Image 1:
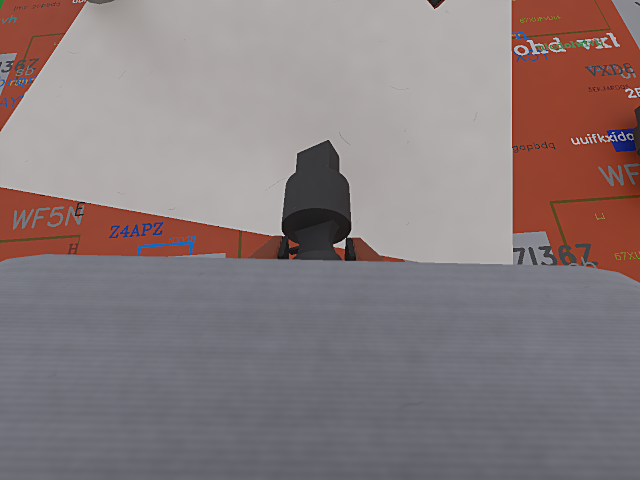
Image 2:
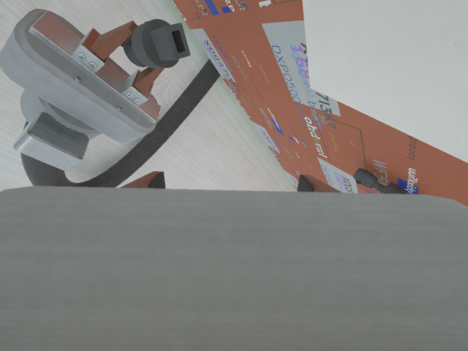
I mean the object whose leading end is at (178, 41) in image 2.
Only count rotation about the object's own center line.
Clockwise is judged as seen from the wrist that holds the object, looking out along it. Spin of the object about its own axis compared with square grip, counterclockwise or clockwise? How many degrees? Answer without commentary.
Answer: Counterclockwise, 29.8 degrees

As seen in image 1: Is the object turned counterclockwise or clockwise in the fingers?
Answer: Counterclockwise

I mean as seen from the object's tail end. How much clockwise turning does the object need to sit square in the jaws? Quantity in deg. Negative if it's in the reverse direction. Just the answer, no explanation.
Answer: 29.8
